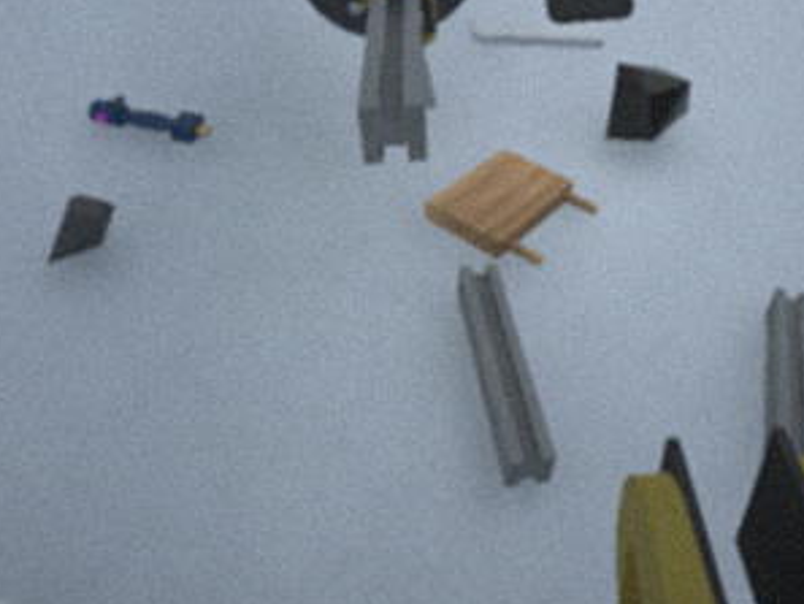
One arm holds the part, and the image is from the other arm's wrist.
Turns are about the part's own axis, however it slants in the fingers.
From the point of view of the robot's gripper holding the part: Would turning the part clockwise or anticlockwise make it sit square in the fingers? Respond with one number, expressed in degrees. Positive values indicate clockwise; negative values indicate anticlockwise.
9
